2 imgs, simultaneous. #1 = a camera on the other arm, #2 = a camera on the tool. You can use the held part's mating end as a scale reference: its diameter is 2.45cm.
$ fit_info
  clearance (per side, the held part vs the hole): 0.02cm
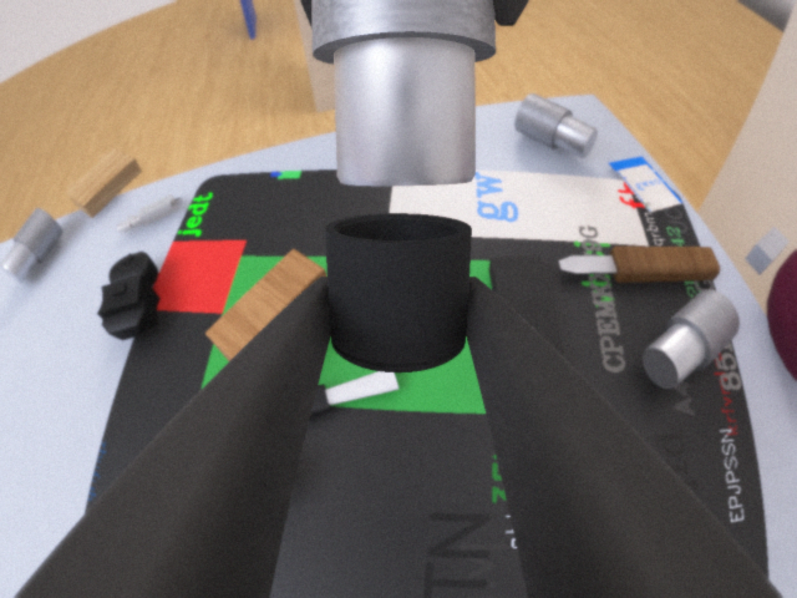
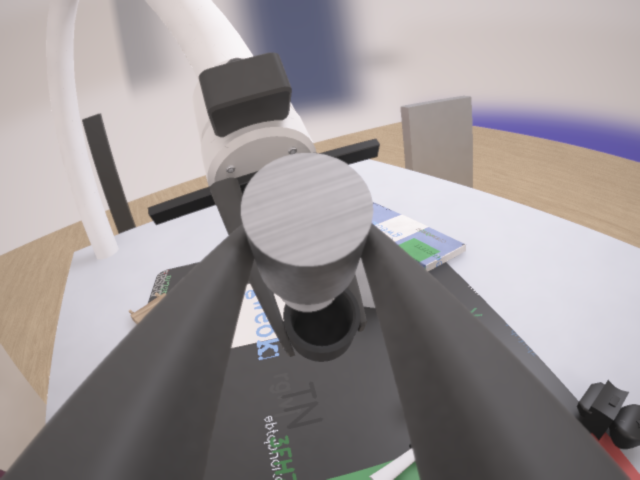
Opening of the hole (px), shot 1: (398, 225)
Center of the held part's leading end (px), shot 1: (406, 180)
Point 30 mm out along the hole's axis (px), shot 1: (398, 80)
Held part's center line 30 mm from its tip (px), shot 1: (403, 16)
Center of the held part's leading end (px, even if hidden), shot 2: (307, 280)
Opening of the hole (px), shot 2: (321, 314)
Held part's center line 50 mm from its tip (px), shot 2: (307, 212)
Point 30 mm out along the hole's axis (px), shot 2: (322, 289)
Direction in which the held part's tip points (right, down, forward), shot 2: [-0.03, 0.44, 0.90]
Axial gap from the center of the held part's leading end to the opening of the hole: 11 mm
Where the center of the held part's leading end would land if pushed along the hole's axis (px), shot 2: (308, 290)
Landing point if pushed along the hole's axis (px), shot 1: (406, 238)
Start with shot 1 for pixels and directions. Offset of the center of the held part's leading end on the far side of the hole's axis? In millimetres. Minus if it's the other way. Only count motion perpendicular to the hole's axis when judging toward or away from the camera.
-11
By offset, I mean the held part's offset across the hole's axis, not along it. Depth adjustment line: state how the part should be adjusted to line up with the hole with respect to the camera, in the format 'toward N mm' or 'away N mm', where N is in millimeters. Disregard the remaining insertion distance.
away 11 mm
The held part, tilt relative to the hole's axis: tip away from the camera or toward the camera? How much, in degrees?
Toward, 1.4 deg
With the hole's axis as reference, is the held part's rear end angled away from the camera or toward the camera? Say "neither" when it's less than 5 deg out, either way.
neither
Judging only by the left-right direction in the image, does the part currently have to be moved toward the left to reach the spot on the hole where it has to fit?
Yes
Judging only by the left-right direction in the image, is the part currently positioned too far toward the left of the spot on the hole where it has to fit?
No
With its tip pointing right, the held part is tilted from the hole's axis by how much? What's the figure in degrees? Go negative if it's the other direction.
1.0
